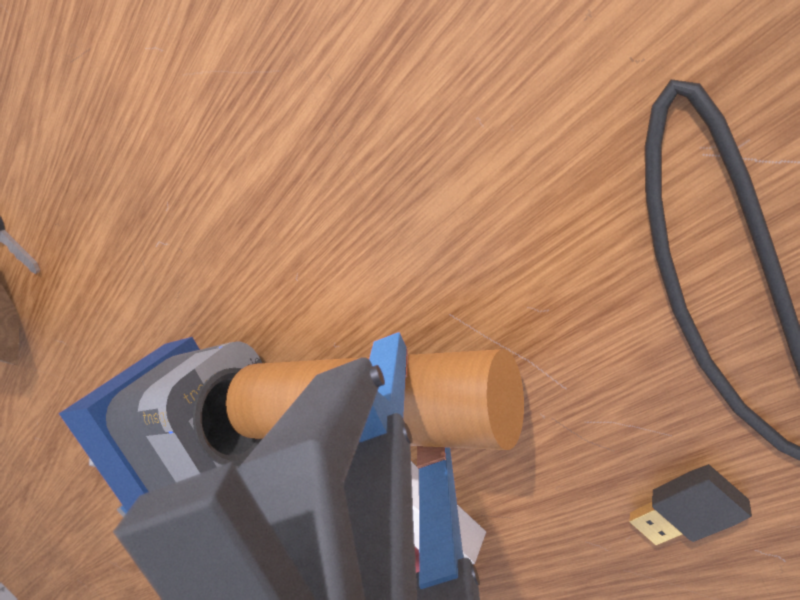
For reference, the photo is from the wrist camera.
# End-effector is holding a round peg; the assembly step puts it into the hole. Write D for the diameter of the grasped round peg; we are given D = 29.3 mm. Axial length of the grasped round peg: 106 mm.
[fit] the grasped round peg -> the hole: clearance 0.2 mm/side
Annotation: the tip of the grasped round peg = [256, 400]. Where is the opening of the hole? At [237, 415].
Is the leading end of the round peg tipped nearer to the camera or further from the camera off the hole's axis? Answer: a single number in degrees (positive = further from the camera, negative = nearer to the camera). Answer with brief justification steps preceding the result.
Leading end at [256, 400]
50 mm back along its center line: [355, 399]
If it were straight, that would be at [352, 386]
The difference has a component of 1.6 px further from the camera
At about 1.79 px/mm, that's 1.6 / 1.79 = 0.9 mm
Its back end leans asin(0.9 / 50) = 1° that way, so its leading end points nearer to the camera
So: -1
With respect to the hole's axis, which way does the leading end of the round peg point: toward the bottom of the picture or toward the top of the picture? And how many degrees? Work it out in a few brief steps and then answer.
Leading end at [256, 400]
50 mm back along its center line: [355, 399]
If it were straight, that would be at [352, 386]
The difference has a component of 13.6 px toward the bottom of the picture
At about 2.88 px/mm, that's 13.6 / 2.88 = 4.7 mm
Its back end leans asin(4.7 / 50) = 5° that way, so its leading end points toward the top of the picture
So: Up, 5°
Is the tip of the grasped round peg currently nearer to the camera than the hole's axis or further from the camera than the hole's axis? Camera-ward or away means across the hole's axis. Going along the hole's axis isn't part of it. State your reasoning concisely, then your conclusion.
Leading end at [256, 400], hole at [237, 415]
Gap along the axis ≈ 2.4 mm
Pushed straight in, it lands at [252, 401]
Its miss has a component of 16.0 px further from the camera
Scale that way ≈ 2.02 px/mm
Offset = 16.0 / 2.02 = 7.9 mm
So: Further
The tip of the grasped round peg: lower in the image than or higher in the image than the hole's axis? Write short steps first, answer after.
Leading end at [256, 400], hole at [237, 415]
Gap along the axis ≈ 2.4 mm
Pushed straight in, it lands at [252, 401]
Its miss has a component of 12.7 px toward the top of the picture
Scale that way ≈ 2.55 px/mm
Offset = 12.7 / 2.55 = 5.0 mm
So: Higher
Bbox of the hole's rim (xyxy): [204, 377, 266, 455]
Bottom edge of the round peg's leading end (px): [257, 437]
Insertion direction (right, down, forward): [-0.82, 0.20, 0.53]
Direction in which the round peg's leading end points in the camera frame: [-0.84, 0.10, 0.53]
